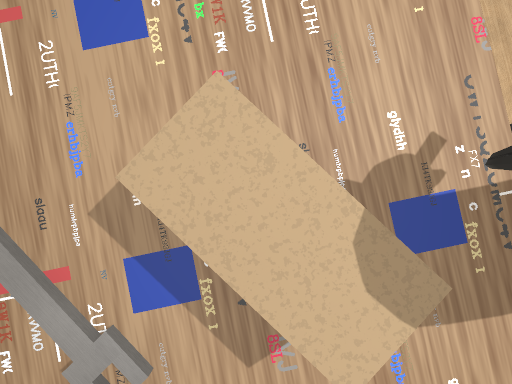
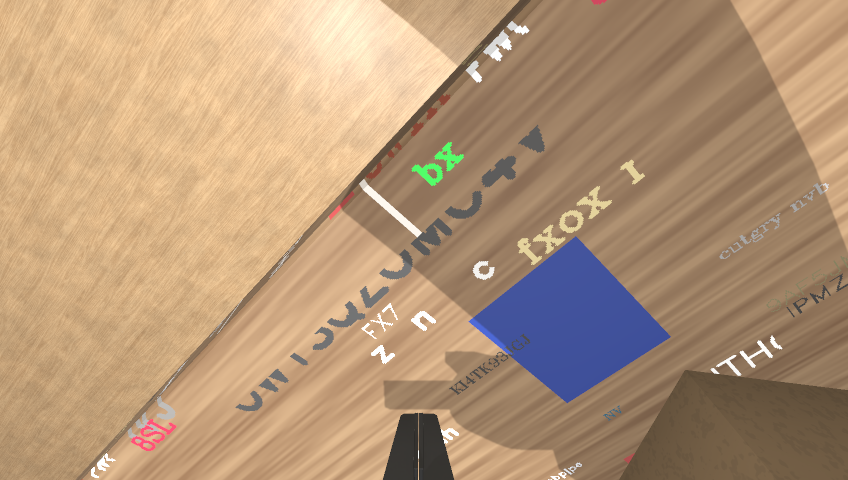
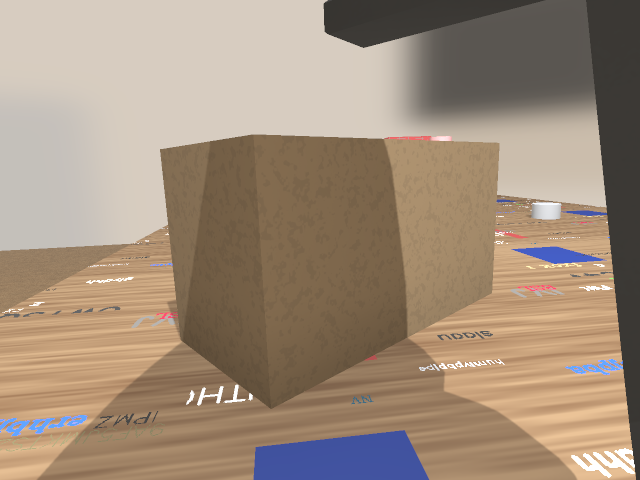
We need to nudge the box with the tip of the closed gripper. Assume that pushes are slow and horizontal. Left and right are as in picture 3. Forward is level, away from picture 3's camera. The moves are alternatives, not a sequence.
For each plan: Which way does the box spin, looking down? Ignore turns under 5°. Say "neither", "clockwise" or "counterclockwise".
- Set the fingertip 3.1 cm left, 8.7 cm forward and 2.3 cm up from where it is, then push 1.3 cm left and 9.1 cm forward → clockwise
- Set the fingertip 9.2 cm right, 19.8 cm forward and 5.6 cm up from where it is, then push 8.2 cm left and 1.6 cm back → counterclockwise
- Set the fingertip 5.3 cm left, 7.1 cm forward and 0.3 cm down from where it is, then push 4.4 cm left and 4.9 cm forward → clockwise
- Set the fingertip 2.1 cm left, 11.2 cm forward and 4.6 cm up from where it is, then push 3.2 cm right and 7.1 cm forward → counterclockwise
